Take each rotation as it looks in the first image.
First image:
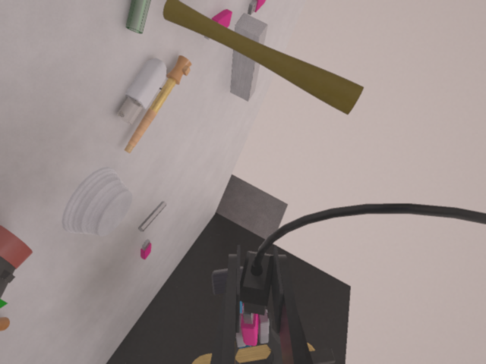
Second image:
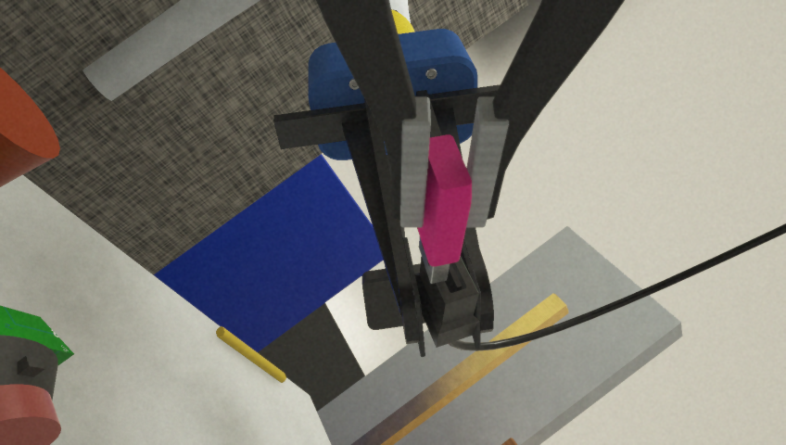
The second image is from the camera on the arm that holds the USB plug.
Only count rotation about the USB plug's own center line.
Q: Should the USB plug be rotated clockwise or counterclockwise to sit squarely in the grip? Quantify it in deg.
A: Counterclockwise, 14 deg
